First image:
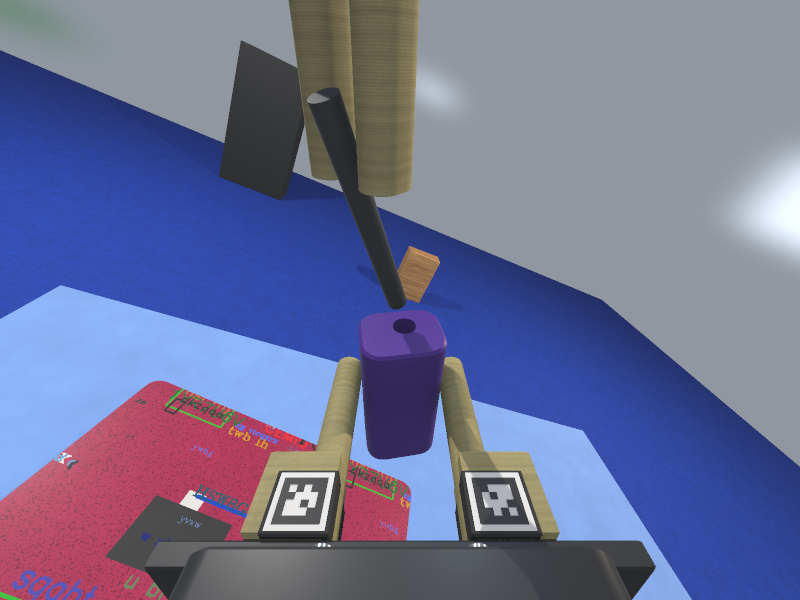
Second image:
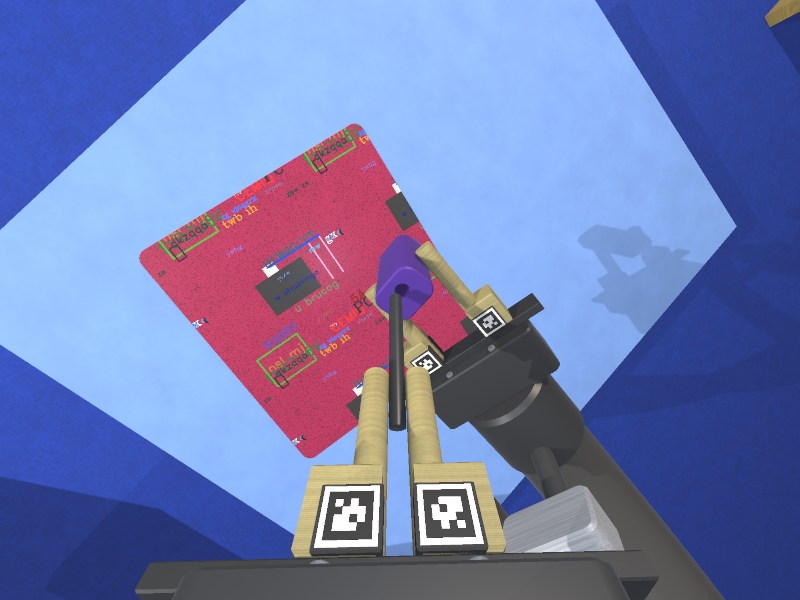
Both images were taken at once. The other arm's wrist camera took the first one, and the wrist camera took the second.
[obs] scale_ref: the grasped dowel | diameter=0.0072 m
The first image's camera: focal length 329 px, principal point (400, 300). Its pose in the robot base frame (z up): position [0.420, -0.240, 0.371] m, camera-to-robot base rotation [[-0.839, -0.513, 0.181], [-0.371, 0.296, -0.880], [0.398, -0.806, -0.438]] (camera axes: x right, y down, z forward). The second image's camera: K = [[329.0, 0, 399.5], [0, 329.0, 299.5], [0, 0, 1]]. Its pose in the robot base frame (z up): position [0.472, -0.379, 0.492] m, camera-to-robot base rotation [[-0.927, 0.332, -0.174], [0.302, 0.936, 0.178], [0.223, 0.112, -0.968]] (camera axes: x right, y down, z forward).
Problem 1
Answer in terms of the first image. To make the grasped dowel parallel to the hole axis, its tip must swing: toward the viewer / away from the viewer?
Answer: toward

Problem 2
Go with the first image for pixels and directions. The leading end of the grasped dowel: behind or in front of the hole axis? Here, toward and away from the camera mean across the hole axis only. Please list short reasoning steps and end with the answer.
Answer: The first image: tip at (397, 301), hole at (404, 325)
The second image: tip at (395, 298), hole at (402, 290)
Let g be the gap along the axis, d the offset away from the first image's camera, and s the offset to the right in the first image
s ≈ -3.0 mm
In the first image it looks 8.9 mm out along the axis: 0.76 g + 0.65 d + 0.01 s = 8.9
In the second image it looks 3.9 mm out along the axis: 0.43 g - 0.73 d - 0.54 s = 3.9
Solving: g = 9.6 mm, d = 2.5 mm
Answer: behind

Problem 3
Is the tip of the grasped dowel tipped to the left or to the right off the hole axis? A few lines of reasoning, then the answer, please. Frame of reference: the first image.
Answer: Tip at (397, 301)
50 mm back along its center line: (355, 185)
If it were straight, that would be at (400, 160)
The difference has a component of 41.2 px to the left
At about 3.69 px/mm, that's 41.2 / 3.69 = 11.2 mm
Its back end leans asin(11.2 / 50) = 13° that way, so its tip points to the right
Answer: right
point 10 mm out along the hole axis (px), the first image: (405, 305)
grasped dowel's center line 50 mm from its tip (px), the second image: (396, 379)
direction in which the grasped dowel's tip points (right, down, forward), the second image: [-0.02, -0.74, 0.67]
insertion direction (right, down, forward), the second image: [-0.02, -0.45, 0.89]
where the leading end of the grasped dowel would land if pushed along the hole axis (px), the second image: (395, 290)
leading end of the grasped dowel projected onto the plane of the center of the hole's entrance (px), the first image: (396, 321)
